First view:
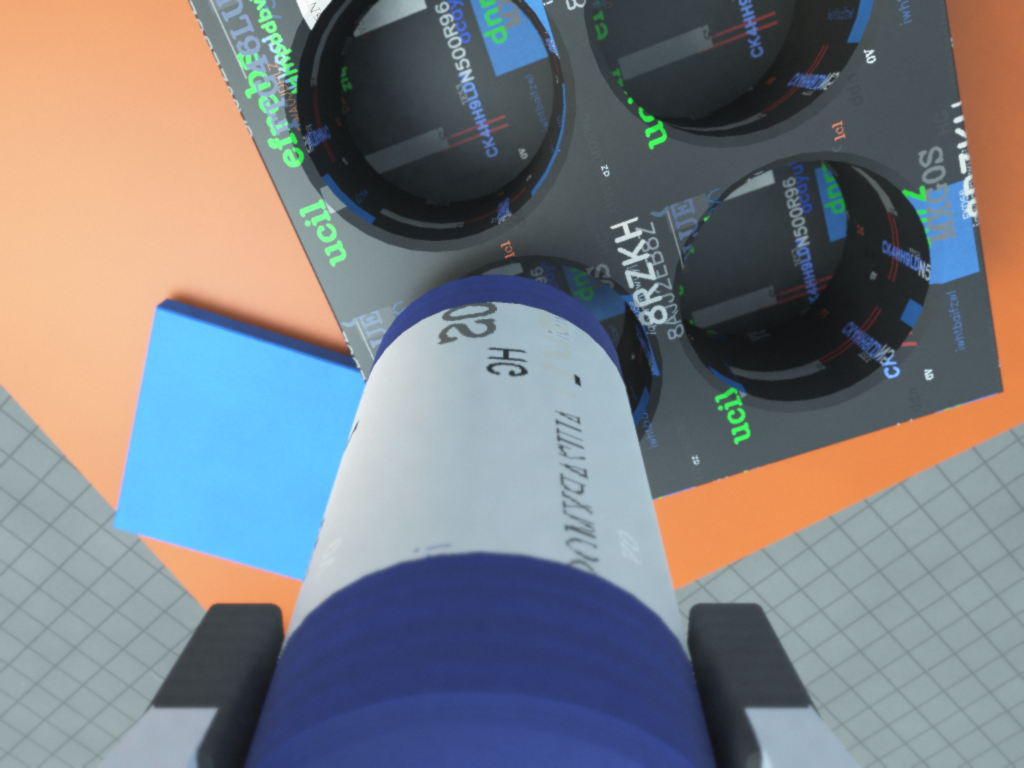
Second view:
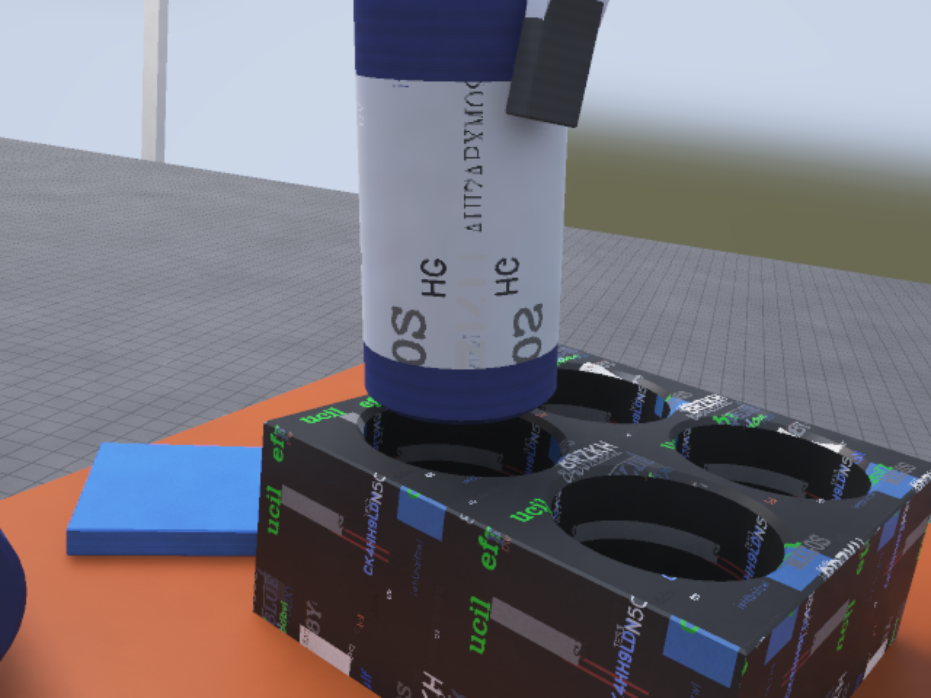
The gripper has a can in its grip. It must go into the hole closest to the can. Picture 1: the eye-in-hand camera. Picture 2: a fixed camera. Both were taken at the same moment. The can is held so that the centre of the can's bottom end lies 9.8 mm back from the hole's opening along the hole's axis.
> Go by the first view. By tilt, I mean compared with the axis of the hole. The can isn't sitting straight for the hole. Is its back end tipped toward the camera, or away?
Away
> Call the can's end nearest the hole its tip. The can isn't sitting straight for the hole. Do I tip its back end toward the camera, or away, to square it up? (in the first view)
Toward
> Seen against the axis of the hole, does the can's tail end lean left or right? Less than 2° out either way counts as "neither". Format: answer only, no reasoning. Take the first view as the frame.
neither
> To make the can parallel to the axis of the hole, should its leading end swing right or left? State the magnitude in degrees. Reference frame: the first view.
0°
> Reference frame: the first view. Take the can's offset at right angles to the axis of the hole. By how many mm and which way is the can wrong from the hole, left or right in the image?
8 mm left
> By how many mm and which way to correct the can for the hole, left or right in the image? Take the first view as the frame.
8 mm right
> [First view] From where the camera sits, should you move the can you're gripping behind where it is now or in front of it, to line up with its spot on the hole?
Behind
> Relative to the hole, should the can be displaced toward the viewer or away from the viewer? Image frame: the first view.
Away from the viewer
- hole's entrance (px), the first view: [533, 381]
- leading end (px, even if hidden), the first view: [496, 386]
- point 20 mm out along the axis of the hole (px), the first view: [536, 417]
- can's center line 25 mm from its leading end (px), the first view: [494, 450]
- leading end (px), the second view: [460, 388]
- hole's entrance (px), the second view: [463, 431]
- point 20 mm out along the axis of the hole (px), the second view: [471, 363]
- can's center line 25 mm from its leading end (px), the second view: [461, 304]
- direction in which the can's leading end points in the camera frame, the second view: [-0.01, 0.94, 0.34]
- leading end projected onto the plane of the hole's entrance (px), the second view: [456, 420]
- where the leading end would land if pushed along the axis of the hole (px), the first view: [497, 370]
